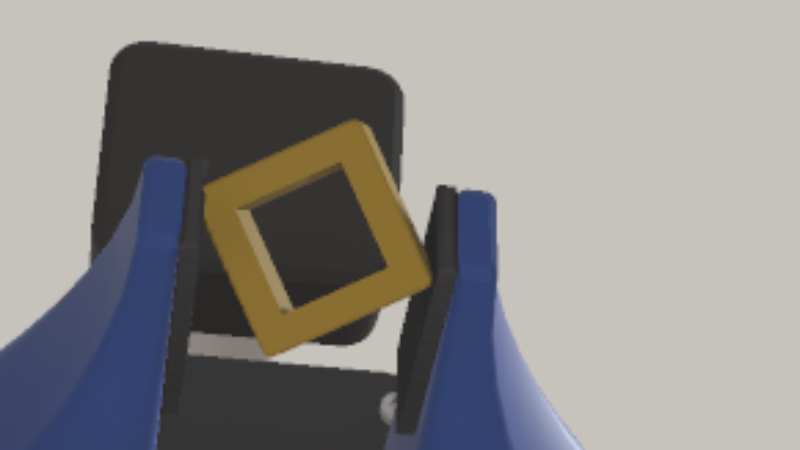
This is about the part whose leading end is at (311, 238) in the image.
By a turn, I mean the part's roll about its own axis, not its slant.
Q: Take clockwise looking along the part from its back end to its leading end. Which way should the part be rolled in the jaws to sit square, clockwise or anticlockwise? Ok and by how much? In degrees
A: anticlockwise, 30°
